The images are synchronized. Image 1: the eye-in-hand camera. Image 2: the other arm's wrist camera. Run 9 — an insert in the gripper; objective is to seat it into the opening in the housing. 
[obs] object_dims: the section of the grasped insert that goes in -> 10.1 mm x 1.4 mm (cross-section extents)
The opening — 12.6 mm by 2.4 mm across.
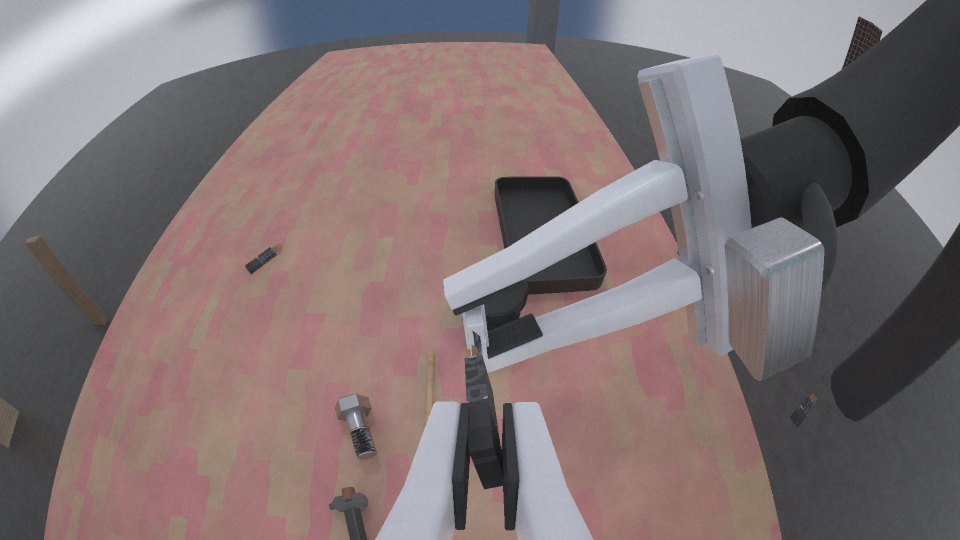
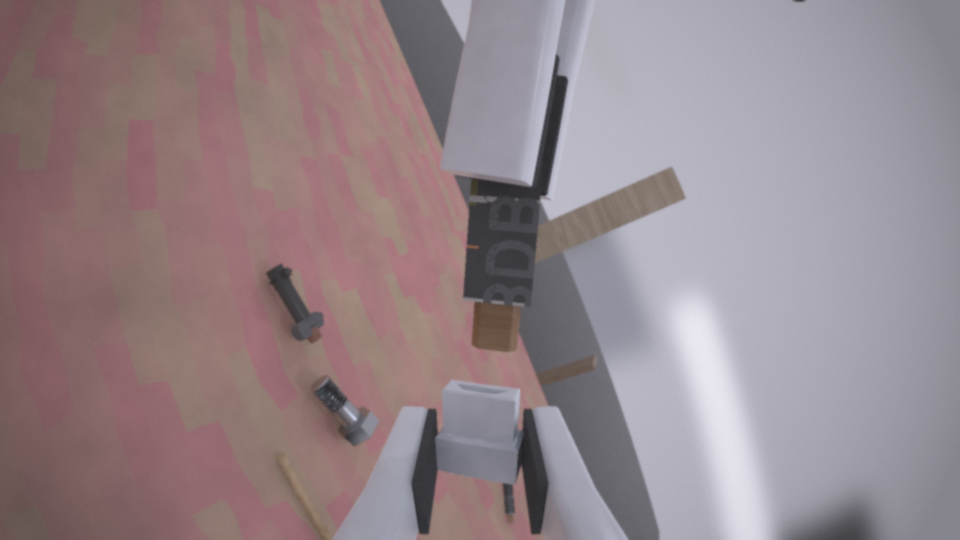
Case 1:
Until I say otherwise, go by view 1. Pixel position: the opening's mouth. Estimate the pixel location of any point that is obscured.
[478, 345]

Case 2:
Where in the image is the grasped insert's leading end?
[477, 355]

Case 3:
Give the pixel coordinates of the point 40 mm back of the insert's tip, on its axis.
[485, 440]

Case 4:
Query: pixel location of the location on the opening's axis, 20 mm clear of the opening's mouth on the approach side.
[482, 379]

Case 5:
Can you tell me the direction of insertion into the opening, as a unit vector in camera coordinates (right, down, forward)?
[-0.08, -0.37, 0.93]

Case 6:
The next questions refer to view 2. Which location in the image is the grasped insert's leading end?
[493, 349]

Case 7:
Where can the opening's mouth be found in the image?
[481, 389]

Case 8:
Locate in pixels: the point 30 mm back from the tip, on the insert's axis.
[505, 209]

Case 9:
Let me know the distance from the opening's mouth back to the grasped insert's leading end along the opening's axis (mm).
9.8 mm

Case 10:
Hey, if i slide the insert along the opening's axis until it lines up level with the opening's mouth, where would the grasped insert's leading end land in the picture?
[492, 389]

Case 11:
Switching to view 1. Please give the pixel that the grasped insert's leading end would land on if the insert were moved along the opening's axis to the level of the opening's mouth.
[474, 339]

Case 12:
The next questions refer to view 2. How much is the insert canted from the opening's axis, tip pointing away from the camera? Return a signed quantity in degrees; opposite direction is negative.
0

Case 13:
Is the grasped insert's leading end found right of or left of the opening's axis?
Right

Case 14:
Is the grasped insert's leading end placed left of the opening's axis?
No

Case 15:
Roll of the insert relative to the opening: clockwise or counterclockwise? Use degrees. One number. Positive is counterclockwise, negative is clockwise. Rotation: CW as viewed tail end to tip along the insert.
7

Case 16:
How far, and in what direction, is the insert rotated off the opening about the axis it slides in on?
7 degrees counterclockwise

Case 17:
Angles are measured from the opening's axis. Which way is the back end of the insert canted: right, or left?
It's canted right.

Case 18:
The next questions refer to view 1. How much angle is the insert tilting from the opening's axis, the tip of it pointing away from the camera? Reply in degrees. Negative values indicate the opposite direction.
3

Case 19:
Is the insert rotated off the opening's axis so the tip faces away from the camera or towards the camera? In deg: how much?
Away, 3°

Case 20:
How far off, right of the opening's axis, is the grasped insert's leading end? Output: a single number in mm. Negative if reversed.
-0.8
